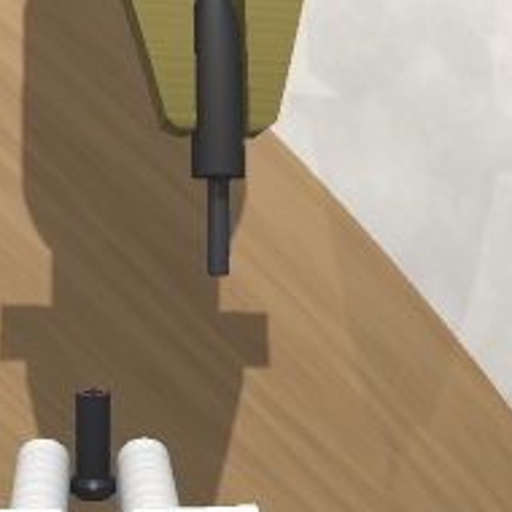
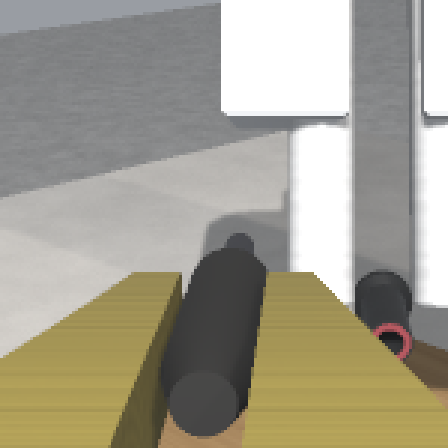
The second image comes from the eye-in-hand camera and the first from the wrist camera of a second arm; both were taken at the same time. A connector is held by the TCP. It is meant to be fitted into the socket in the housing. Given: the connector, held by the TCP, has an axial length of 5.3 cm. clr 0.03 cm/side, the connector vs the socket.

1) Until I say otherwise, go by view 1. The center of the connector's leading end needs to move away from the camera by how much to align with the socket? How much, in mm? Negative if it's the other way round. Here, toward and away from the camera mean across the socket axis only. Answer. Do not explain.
20.8
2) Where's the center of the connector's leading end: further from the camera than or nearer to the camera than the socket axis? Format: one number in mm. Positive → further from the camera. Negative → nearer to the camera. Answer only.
-20.8
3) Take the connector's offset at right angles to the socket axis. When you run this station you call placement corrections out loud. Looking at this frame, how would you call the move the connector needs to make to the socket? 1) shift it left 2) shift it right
1
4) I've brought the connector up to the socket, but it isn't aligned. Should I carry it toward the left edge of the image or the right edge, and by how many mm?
The left edge, 24.5 mm
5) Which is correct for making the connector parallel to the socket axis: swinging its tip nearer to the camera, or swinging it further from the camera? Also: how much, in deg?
0°
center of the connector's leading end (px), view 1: (218, 276)
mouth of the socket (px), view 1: (93, 392)
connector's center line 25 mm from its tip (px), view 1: (217, 139)
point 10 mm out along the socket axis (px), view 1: (93, 346)
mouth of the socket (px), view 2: (390, 343)
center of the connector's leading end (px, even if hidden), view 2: (239, 246)
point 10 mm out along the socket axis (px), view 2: (394, 366)
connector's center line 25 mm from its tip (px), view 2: (226, 305)
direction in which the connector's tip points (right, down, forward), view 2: [0.00, -0.15, 0.99]
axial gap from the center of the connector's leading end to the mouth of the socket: 25.9 mm
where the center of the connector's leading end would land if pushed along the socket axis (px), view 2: (250, 201)
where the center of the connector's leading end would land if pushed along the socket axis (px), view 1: (215, 416)
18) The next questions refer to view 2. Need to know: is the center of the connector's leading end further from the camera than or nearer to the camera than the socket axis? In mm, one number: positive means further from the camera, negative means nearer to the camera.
-23.6
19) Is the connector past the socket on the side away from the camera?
No
